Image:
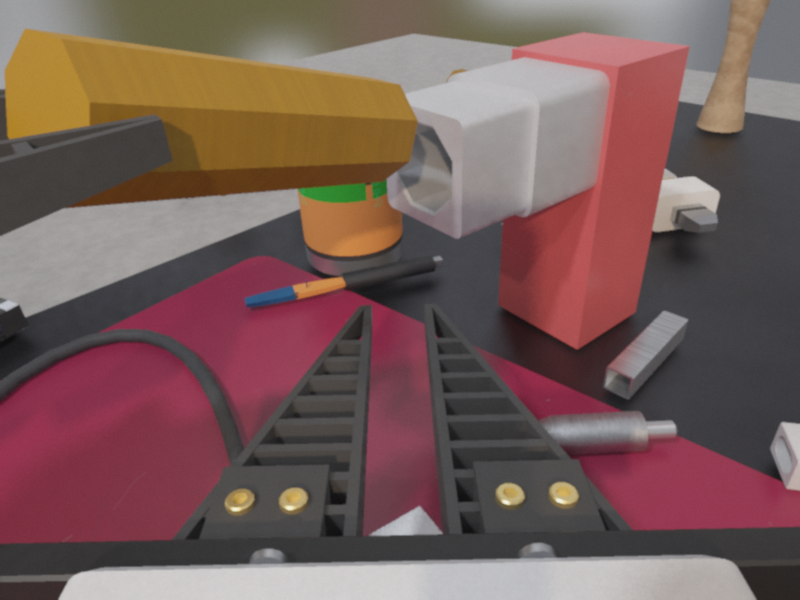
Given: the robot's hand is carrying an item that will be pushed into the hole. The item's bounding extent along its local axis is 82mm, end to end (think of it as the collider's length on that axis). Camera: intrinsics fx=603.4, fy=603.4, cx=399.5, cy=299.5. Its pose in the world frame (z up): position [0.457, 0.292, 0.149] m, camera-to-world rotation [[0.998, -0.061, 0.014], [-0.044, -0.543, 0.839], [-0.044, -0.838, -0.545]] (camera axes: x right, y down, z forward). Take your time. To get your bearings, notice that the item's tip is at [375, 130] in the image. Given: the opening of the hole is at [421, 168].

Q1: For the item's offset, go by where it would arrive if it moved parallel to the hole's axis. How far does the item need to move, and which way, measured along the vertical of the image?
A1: 13.3 mm toward the bottom

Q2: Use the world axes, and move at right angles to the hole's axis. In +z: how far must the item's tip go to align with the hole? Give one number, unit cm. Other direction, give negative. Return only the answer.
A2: -1.66

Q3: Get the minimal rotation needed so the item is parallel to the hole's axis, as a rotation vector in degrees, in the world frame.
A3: [10, -14, -15]

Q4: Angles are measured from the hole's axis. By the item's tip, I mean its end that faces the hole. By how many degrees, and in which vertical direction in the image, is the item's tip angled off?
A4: 9° down

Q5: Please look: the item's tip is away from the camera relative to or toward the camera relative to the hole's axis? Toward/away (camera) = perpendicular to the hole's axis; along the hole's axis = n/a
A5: toward

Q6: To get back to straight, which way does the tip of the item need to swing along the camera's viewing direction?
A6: Toward the camera

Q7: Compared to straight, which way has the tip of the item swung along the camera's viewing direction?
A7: Away from the camera

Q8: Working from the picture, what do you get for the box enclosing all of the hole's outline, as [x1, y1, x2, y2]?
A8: [394, 122, 450, 211]

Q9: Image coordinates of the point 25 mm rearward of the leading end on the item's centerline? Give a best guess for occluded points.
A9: [308, 128]

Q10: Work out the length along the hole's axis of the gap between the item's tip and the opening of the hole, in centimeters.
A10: 1.87

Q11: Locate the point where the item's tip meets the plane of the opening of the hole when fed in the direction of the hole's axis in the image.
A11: [430, 114]
